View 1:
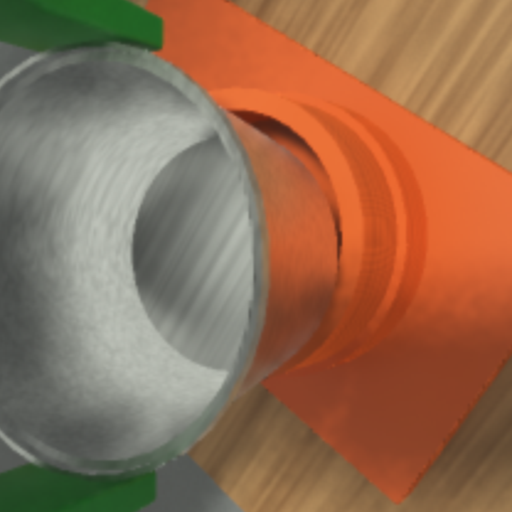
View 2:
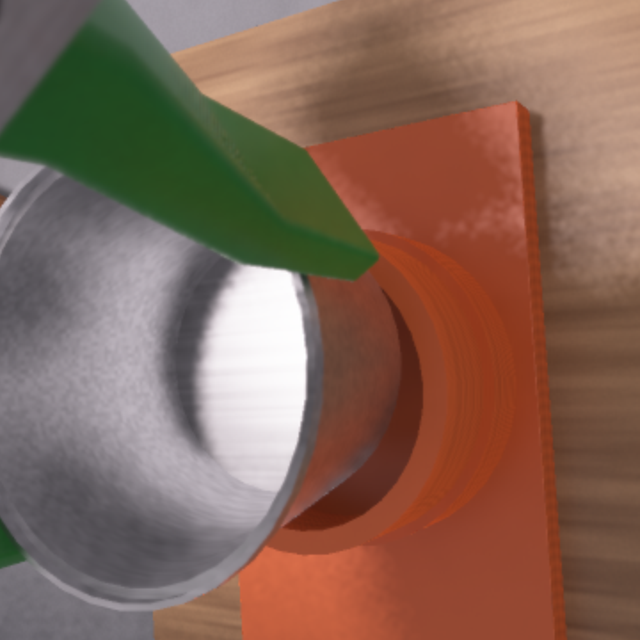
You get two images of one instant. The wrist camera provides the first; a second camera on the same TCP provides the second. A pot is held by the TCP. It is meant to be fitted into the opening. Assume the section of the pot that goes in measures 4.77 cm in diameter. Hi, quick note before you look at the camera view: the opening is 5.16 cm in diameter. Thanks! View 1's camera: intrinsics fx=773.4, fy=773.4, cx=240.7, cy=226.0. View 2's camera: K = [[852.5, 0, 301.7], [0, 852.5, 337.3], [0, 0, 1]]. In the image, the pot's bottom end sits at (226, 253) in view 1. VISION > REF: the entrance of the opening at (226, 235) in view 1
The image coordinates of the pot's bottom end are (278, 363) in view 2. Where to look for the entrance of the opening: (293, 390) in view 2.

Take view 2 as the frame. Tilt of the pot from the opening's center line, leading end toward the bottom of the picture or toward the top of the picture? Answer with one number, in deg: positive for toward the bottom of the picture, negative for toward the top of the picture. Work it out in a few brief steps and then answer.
Leading end at (278, 363)
30 mm back along its center line: (169, 366)
If it were straight, that would be at (169, 366)
The difference has a component of 0.0 px toward the top of the picture
At about 6.74 px/mm, that's 0.0 / 6.74 = 0.0 mm
Its back end leans asin(0.0 / 30) = 0° that way
=> 0

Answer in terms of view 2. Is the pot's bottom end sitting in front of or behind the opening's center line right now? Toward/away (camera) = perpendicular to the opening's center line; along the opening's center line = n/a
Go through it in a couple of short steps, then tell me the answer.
View 2: leading end at (278, 363), opening at (293, 390)
View 1: leading end at (226, 253), opening at (226, 235)
Let g be the gap along the axis, d the offset away from view 2's camera, and s the offset downward in view 2
s ≈ -5.1 mm
In view 2 it looks 2.2 mm out along the axis: 0.53 g + 0.85 d + 0.03 s = 2.2
In view 1 it looks 0.0 mm out along the axis: 0.54 g - 0.47 d + 0.7 s = 0.0
Solving: g = 5.8 mm, d = -0.9 mm
=> In front

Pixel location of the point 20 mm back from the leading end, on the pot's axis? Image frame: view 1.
(164, 256)

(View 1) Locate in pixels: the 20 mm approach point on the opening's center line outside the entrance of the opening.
(167, 235)

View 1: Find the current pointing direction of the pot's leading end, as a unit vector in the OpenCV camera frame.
[0.52, 0.01, 0.85]

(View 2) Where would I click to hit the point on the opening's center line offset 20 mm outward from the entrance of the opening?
(229, 396)

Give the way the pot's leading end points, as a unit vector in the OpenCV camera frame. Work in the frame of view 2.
[0.52, 0.01, 0.85]

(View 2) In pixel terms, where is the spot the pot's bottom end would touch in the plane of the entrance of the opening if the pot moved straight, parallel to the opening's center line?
(296, 362)

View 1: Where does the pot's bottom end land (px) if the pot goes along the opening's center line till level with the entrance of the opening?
(241, 252)

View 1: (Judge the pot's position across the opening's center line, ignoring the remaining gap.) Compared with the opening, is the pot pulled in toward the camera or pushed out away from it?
Pulled in

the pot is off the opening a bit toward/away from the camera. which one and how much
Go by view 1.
toward, 3.7 mm
